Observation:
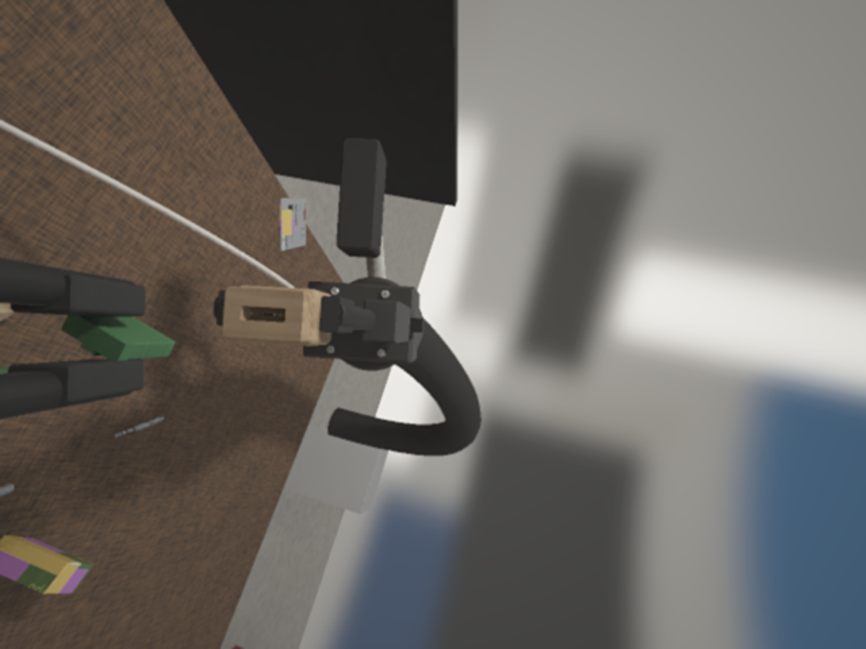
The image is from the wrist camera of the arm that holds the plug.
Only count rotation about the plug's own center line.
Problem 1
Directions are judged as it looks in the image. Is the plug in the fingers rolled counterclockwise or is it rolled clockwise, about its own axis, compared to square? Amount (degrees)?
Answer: Clockwise, 28°
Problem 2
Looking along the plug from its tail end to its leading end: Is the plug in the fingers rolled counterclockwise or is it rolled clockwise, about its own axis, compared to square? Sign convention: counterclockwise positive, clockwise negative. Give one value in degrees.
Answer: -28
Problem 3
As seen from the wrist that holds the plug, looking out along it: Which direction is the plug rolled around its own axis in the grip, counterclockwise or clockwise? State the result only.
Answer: Clockwise
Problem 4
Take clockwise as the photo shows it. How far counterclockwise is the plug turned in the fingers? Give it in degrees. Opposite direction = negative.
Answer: -28
